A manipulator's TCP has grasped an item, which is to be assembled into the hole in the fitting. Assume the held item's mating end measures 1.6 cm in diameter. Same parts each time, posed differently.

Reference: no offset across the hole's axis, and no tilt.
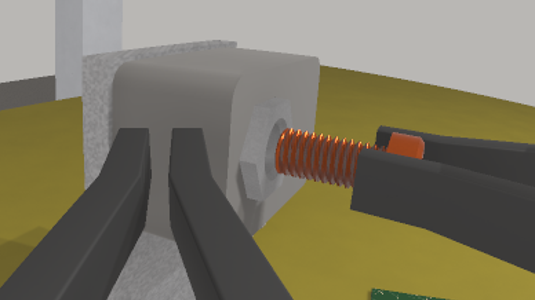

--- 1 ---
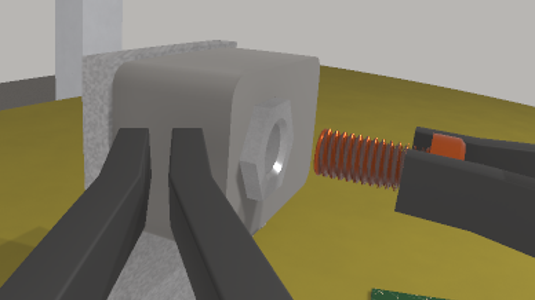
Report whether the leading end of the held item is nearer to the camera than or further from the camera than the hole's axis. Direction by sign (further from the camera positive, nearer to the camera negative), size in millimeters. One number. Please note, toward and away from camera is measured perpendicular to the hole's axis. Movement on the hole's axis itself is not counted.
0
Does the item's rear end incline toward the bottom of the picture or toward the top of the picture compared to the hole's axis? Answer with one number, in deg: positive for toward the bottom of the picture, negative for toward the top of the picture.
0.0
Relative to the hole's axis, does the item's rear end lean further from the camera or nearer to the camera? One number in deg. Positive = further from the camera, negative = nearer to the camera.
0.0

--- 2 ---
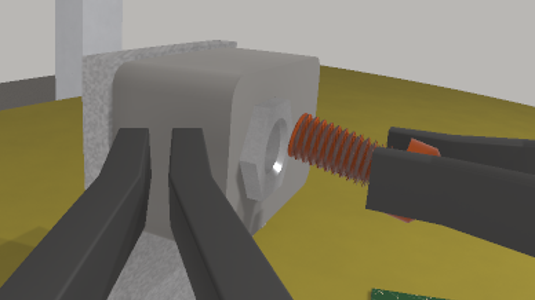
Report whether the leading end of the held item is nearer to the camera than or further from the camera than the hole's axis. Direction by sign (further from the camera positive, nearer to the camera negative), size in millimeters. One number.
-2
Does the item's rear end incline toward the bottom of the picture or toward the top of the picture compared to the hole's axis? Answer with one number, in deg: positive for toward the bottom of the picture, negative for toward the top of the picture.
11.0
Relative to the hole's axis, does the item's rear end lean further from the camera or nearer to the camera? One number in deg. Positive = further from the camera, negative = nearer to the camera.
3.7

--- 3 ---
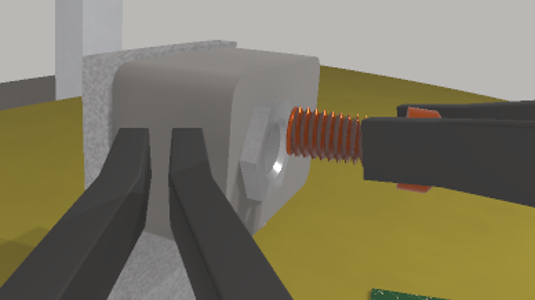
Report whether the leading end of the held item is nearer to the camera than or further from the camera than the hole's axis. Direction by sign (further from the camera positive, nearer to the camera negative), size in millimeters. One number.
-9
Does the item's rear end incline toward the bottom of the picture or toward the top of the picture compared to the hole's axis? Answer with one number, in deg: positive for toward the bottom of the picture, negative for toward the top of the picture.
-2.0
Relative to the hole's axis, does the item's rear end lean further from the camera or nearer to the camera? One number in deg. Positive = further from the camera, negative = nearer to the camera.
6.1
